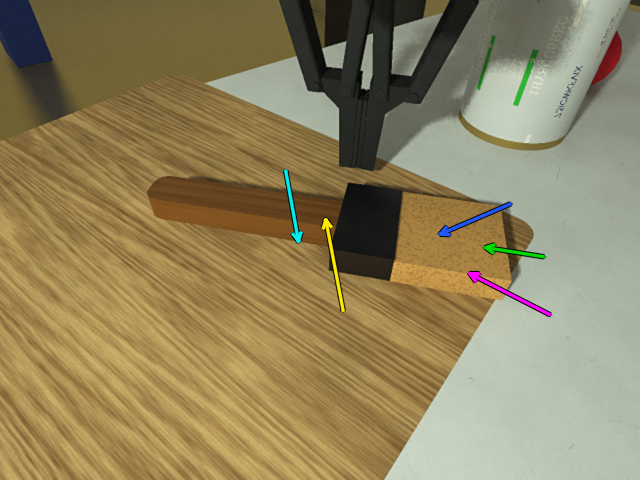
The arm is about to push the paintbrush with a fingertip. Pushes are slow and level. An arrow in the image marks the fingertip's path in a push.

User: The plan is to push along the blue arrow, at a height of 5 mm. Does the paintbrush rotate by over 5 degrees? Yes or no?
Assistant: Yes

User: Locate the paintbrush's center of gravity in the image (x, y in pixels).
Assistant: (350, 225)
